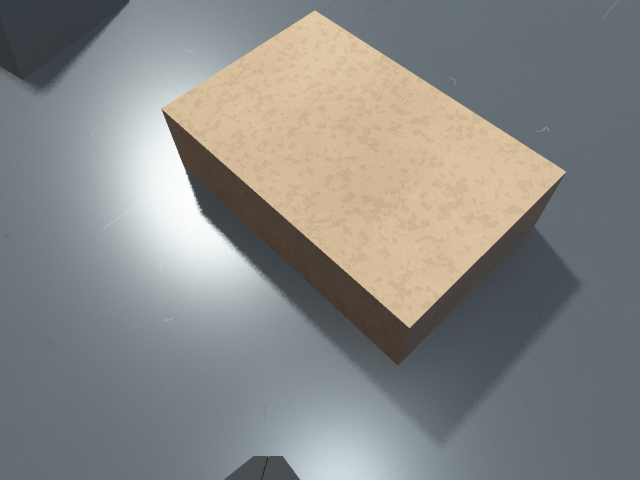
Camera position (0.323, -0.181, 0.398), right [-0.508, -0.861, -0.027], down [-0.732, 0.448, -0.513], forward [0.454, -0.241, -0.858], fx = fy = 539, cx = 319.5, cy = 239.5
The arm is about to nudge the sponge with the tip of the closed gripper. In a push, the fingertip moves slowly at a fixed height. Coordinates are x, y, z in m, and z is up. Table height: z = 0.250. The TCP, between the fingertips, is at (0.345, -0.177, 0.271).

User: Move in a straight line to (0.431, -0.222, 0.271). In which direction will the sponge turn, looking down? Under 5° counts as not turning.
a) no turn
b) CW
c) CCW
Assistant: b

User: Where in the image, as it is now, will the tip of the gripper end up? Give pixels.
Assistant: (268, 138)
